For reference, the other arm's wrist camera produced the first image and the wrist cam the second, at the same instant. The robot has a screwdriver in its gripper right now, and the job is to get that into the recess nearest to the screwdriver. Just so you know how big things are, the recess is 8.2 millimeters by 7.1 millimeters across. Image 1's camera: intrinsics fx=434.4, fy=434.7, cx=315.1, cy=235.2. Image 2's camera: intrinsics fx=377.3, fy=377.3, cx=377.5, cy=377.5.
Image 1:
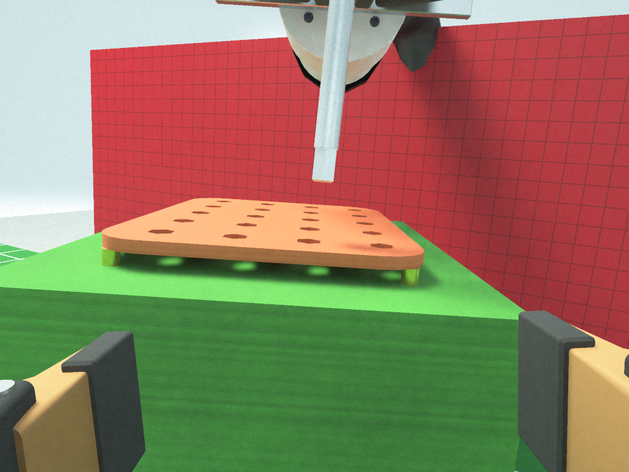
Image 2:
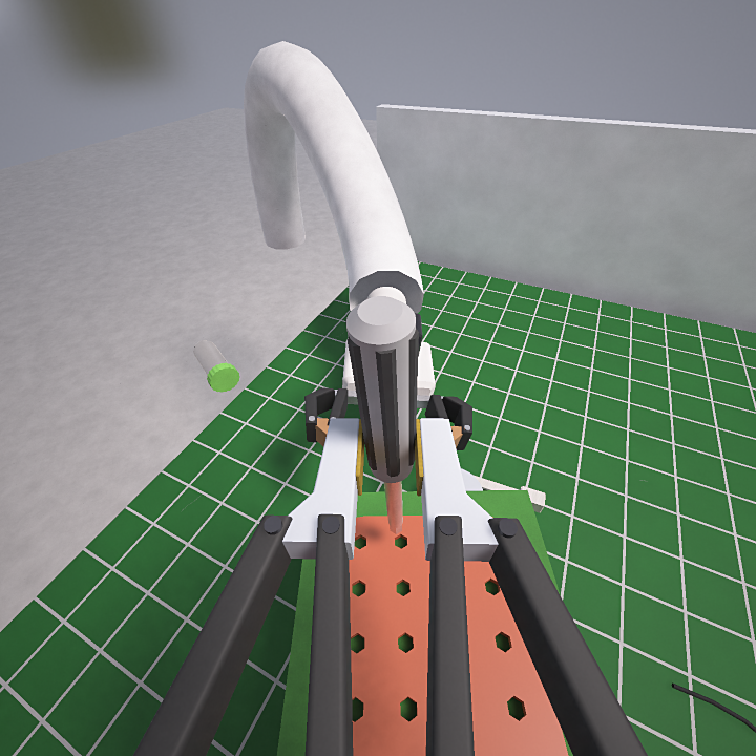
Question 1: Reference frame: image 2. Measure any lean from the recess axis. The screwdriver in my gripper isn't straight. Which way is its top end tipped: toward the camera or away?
Toward the camera.
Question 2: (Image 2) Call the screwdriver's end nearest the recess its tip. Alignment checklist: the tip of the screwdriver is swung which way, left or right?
right
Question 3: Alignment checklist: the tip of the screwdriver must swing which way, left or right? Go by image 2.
left
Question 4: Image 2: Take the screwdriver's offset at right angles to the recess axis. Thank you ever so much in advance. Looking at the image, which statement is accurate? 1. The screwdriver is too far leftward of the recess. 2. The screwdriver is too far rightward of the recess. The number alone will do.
1
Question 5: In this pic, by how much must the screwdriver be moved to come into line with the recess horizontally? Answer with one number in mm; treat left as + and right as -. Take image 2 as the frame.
-2.9 mm
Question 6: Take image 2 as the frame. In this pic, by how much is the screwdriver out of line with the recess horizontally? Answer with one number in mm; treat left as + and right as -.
+2.9 mm
